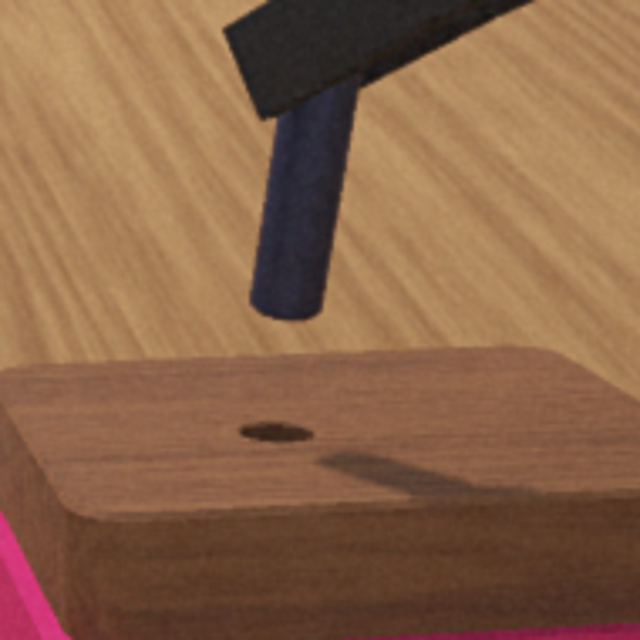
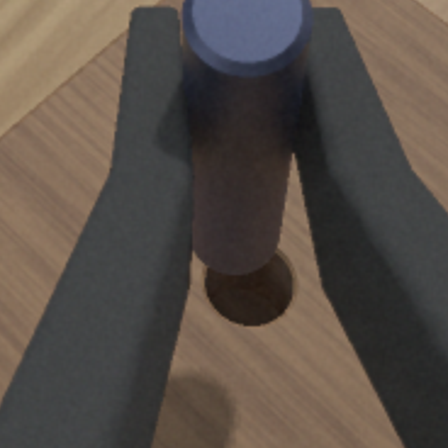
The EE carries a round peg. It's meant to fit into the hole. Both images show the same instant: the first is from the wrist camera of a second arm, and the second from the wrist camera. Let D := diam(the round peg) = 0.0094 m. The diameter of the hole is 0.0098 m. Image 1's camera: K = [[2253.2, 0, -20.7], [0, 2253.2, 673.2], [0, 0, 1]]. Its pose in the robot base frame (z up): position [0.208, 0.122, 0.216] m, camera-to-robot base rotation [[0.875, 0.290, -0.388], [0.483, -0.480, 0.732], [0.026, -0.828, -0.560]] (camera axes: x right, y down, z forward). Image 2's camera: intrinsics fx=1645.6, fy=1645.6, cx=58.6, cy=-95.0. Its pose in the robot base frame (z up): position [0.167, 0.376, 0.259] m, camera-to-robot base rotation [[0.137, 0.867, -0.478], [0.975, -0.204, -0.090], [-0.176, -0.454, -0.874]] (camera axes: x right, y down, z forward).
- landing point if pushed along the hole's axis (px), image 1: [278, 438]

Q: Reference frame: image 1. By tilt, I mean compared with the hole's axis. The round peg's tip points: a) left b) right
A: a

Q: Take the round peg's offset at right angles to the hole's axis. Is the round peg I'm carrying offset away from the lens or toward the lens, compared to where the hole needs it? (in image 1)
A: It's offset toward the lens.

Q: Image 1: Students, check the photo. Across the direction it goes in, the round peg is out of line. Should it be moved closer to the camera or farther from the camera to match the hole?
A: Farther
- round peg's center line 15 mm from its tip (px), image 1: [303, 195]
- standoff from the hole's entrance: 17 mm
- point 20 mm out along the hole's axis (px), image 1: [285, 279]
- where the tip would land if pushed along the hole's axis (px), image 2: [223, 297]

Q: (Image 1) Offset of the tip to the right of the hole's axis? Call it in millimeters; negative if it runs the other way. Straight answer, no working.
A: 0
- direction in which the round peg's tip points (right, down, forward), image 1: [-0.09, 0.87, 0.49]
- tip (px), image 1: [284, 310]
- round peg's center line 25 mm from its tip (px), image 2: [238, 149]
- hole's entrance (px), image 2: [249, 282]
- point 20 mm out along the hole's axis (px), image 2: [264, 200]
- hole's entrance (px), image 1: [278, 431]
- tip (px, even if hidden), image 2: [233, 231]

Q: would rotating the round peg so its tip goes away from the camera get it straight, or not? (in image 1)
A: no

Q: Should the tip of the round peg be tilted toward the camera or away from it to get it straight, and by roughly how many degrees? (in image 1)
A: Toward the camera, 7°

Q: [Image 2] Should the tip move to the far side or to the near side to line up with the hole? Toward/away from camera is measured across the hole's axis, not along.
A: far side

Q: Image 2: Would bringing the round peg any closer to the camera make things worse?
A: Yes

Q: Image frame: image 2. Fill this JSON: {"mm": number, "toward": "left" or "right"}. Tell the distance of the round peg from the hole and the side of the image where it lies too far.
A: {"mm": 3, "toward": "left"}

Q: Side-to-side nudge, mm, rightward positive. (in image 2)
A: 3 mm

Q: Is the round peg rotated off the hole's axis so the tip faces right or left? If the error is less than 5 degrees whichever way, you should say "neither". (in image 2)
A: neither

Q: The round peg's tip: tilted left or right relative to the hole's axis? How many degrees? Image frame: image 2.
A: right, 1 degree
